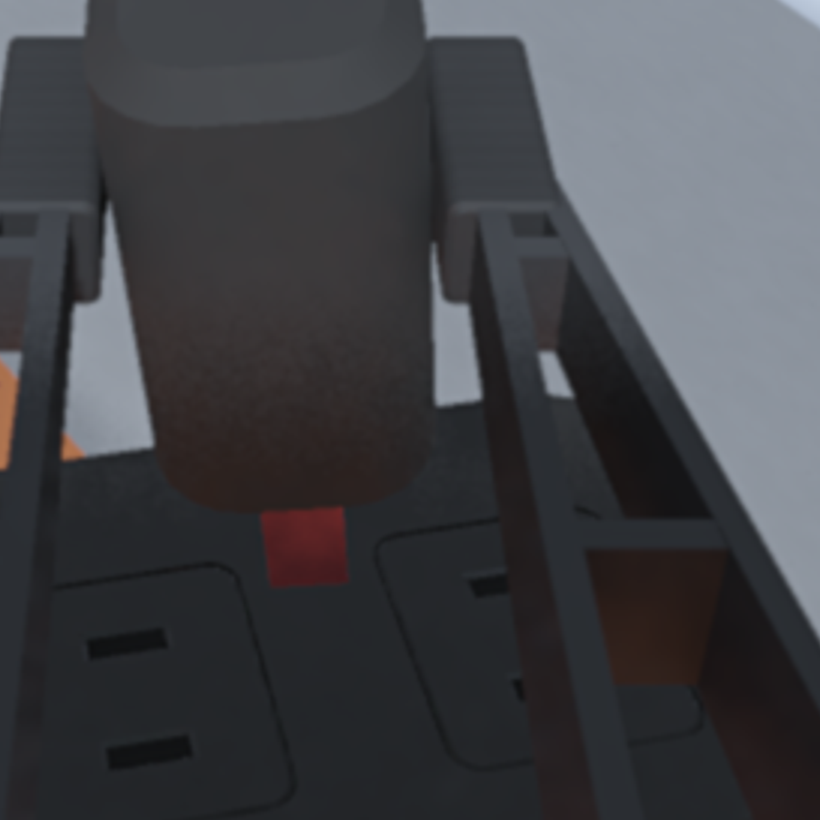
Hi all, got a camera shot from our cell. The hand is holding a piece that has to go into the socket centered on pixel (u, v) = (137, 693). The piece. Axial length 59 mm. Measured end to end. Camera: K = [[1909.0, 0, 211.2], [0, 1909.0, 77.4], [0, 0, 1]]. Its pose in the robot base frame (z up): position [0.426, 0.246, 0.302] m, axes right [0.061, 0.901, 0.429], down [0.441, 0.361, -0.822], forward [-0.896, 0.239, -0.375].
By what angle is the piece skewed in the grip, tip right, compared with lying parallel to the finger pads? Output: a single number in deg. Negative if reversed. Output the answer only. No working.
5
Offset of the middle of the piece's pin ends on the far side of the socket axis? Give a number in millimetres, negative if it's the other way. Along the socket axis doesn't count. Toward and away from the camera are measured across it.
0.3
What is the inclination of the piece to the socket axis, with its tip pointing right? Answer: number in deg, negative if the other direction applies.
5
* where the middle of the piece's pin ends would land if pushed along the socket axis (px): (304, 686)
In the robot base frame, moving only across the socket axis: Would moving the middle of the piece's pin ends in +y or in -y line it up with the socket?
-y
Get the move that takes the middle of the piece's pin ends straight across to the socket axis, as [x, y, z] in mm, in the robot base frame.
[-0.4, -13.3, -6.6]
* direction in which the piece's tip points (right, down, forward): [0.09, 0.75, 0.66]
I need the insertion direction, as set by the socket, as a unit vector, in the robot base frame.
[-0.07, 0.45, -0.89]
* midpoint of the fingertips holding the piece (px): (265, 81)
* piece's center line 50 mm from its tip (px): (260, 68)
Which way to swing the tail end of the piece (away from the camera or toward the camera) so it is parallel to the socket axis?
away
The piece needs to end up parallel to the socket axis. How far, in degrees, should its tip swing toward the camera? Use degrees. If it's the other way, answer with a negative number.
11
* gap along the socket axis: 20.5 mm
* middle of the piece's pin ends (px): (305, 514)
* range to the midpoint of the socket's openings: 17.9 cm
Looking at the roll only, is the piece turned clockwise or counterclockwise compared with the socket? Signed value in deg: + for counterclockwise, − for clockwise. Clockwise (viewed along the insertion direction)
-11
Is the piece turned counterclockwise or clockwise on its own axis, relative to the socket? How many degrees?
clockwise, 11°
